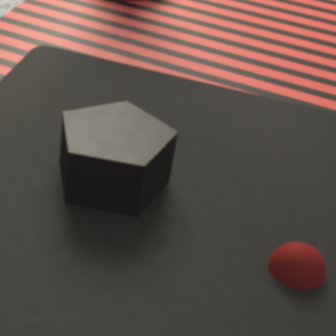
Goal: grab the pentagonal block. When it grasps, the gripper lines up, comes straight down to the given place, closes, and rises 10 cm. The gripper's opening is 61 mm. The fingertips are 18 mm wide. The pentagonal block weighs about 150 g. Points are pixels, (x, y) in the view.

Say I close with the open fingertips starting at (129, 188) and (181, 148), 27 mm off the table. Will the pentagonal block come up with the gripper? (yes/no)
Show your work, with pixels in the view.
Way in: clear.
The fingers overlap it by 14 mm from their tips.
Width at the pads: 54 mm
Once gripped, the pads press on it about 20° from head-on.
Weight: about 150 g
Center of mass: (113, 157), 31 mm horizontally from the middle of where it's gripped
The pads can hold that.
Answer: yes
